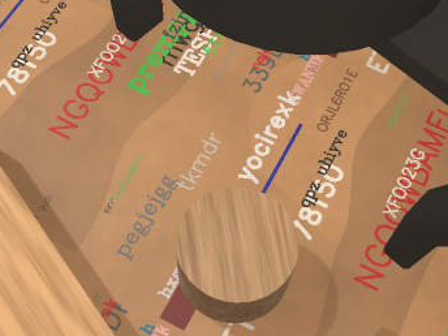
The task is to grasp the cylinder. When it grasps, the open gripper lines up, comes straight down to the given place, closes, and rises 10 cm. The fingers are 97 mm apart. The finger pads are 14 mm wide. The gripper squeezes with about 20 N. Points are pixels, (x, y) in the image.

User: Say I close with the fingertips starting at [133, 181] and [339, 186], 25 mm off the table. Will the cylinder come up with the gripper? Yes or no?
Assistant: No
